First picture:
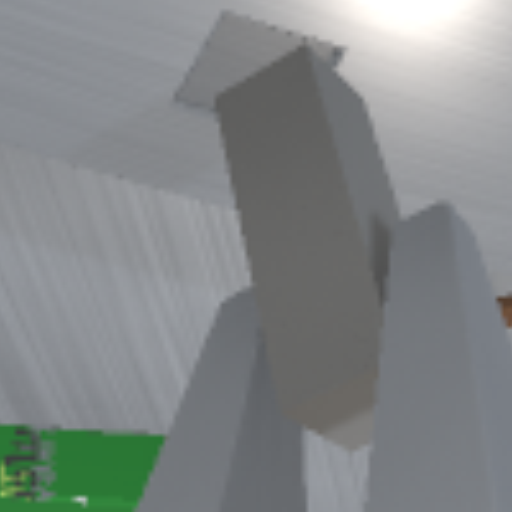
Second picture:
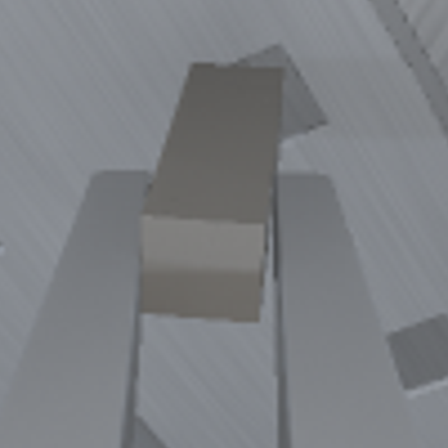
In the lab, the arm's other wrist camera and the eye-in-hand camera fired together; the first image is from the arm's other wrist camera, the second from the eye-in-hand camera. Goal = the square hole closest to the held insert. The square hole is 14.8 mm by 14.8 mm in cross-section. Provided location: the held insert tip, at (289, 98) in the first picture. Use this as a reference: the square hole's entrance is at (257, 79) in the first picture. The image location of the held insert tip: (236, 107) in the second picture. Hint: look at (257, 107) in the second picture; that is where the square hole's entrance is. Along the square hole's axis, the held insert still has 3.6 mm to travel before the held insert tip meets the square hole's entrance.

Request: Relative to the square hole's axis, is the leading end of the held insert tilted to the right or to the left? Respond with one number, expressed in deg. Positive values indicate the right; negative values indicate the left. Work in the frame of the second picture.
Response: 1

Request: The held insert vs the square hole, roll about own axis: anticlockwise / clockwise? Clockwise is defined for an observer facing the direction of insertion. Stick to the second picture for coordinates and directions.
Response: clockwise

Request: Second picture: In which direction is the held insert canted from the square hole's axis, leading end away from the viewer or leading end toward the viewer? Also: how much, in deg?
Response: away, 7°

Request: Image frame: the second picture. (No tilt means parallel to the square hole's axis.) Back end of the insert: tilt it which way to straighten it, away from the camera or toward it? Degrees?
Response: Away from the camera, 7°
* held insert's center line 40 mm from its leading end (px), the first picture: (365, 382)
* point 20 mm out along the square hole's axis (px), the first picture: (272, 196)
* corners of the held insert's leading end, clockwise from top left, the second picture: (191, 62), (284, 68), (280, 150), (188, 144)
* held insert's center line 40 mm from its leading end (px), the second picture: (204, 256)
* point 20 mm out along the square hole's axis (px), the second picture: (248, 188)
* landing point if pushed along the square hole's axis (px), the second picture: (238, 93)
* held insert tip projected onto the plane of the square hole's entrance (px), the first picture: (286, 78)

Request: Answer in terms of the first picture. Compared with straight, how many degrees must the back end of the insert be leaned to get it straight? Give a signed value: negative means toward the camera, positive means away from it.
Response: -6°
